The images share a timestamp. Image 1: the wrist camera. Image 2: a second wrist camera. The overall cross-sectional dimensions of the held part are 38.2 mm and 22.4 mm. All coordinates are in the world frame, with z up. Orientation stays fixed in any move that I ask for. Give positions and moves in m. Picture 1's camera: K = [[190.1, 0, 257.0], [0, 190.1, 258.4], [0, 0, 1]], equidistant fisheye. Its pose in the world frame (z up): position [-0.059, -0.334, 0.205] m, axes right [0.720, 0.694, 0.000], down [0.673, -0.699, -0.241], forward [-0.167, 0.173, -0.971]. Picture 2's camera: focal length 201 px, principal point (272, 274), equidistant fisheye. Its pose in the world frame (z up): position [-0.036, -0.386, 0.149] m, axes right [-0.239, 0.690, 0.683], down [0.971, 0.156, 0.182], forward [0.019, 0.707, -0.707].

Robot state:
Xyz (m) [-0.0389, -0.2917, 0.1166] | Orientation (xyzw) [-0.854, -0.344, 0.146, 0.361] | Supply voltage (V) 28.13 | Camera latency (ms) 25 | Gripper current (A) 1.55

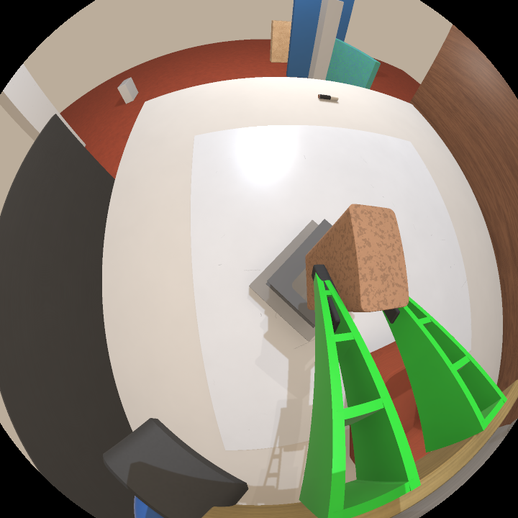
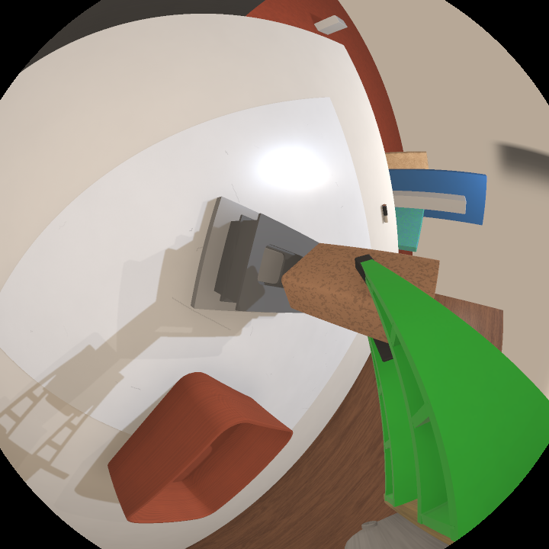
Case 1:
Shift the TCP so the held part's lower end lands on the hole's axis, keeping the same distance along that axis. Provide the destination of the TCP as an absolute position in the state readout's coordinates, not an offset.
[-0.0390, -0.2832, 0.1166]
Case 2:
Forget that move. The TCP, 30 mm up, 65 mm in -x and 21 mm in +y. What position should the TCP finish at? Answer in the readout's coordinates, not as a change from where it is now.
[-0.1039, -0.2707, 0.1466]
